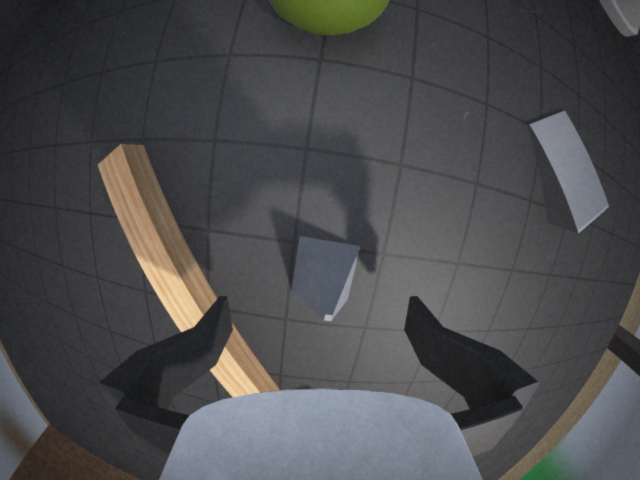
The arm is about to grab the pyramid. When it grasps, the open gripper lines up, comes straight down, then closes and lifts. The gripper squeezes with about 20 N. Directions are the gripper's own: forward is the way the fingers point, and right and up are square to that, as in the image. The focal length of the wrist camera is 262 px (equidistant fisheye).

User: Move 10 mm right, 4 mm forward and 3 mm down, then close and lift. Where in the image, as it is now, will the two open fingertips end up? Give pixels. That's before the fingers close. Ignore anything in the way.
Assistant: (251, 316) and (421, 314)

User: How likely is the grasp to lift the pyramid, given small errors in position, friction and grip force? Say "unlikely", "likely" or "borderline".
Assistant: likely
